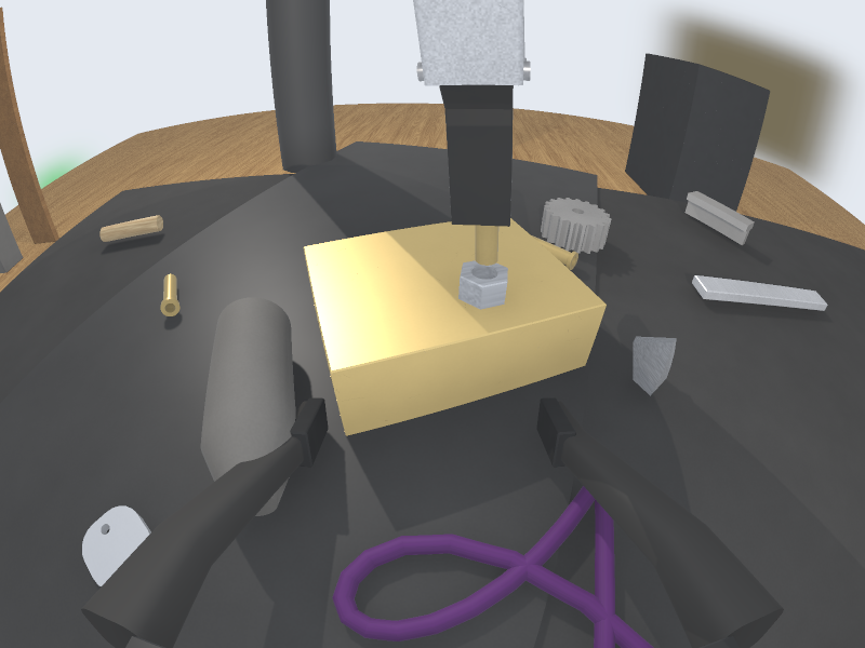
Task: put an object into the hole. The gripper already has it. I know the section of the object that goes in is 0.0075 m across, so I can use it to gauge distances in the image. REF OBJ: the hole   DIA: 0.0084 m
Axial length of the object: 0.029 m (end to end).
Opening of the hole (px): x=484, y=271
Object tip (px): x=486, y=259
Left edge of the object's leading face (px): x=475, y=259
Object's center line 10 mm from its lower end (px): x=486, y=232
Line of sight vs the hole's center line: 58°
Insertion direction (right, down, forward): [-0.01, 0.76, 0.64]
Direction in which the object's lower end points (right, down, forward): [0.06, 0.77, 0.64]
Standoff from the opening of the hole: 2 mm
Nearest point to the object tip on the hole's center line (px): x=485, y=265
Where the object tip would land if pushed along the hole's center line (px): x=486, y=265
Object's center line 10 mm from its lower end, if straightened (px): x=489, y=233
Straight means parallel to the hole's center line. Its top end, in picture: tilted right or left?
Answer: left
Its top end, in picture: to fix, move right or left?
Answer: right
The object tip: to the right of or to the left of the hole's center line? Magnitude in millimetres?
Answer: 0 mm
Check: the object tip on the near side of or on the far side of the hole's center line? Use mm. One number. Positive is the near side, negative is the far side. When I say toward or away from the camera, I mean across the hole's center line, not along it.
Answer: -4
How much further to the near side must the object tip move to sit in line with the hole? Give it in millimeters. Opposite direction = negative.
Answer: 4
